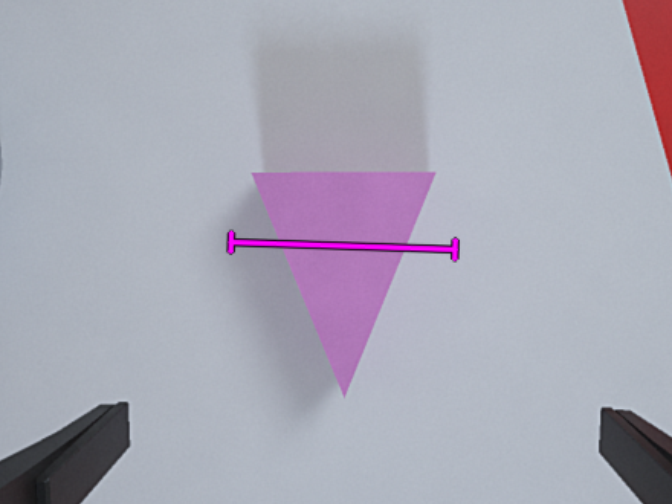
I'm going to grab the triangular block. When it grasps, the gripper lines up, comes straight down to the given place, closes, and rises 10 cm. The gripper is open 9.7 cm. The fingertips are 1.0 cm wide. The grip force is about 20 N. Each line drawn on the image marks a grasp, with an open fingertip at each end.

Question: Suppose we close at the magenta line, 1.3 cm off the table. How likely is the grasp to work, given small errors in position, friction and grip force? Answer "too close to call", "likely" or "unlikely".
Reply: likely
